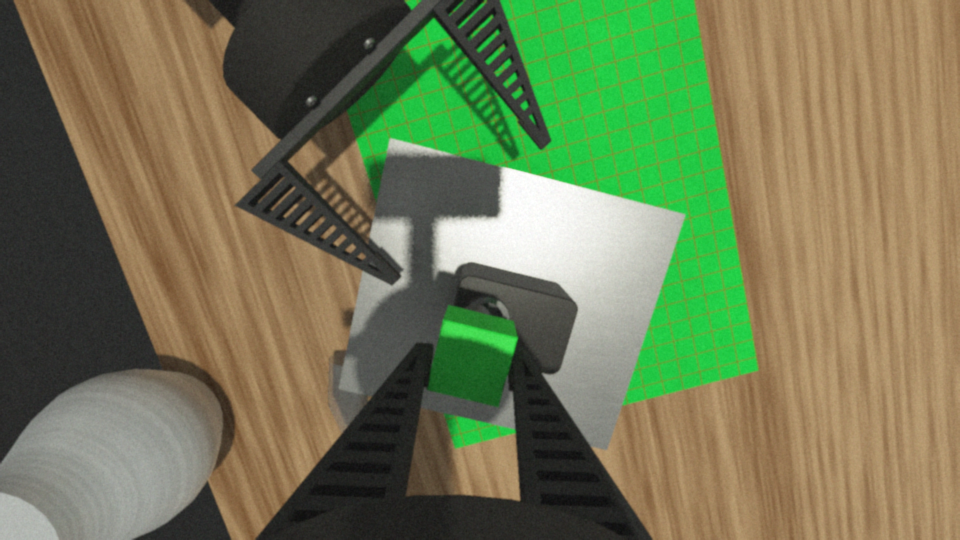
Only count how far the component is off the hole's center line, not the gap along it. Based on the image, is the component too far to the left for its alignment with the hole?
Yes
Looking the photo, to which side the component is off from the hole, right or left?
Left
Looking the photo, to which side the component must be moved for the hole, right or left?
Right
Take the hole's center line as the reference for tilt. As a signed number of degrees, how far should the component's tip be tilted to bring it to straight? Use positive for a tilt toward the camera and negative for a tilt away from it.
+2°
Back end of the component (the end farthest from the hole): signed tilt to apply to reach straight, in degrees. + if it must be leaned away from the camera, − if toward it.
2°
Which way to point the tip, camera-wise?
Toward the camera.
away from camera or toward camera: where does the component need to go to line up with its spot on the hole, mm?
away from camera, 1.8 mm
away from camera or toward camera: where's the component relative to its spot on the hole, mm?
toward camera, 1.8 mm
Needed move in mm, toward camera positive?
-1.8 mm
